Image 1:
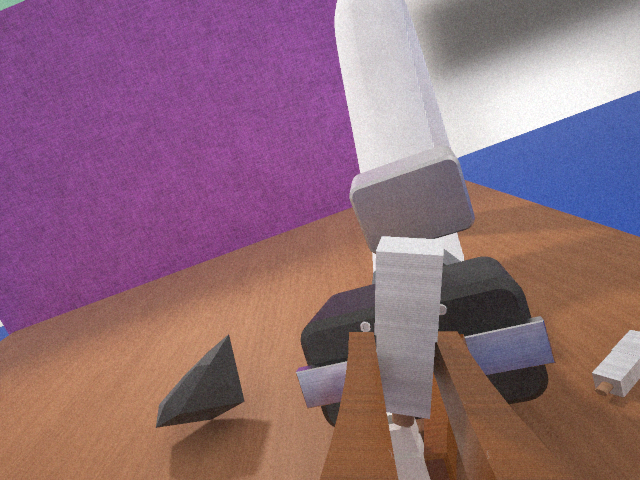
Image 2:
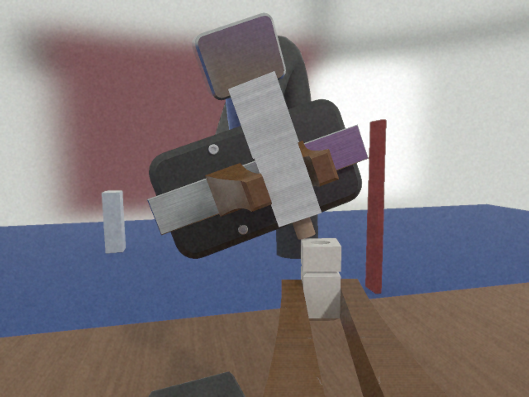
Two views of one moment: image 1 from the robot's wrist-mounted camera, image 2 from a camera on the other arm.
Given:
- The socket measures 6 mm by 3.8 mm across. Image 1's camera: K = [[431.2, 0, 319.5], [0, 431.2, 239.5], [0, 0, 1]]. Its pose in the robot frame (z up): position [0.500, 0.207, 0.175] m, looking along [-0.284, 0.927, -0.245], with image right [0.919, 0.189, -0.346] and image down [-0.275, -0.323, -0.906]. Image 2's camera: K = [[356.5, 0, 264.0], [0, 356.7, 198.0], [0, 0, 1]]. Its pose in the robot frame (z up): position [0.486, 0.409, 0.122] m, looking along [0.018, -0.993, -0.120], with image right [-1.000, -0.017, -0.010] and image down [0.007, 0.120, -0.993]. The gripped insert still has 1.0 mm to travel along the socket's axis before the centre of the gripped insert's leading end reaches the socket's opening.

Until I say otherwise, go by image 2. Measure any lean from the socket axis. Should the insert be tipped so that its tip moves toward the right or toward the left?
Its tip should move toward the left.

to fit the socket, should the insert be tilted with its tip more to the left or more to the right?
left

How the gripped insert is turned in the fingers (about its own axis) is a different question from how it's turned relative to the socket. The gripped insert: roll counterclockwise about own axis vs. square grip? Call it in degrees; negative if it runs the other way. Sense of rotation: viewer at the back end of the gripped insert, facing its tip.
-13

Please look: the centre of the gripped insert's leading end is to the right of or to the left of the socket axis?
Left

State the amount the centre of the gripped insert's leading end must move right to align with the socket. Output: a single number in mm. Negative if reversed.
+4.1

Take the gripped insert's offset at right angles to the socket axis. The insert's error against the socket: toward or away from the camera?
Away

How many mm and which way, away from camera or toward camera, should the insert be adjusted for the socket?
2.6 mm toward the camera.
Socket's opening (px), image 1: (390, 419)
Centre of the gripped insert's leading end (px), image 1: (402, 421)
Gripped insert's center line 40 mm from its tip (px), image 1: (408, 282)
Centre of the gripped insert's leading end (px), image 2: (306, 236)
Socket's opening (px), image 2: (320, 242)
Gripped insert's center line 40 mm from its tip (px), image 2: (263, 112)
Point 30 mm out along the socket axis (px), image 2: (321, 142)
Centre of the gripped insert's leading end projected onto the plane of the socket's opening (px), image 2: (306, 239)
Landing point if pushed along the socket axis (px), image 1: (403, 425)
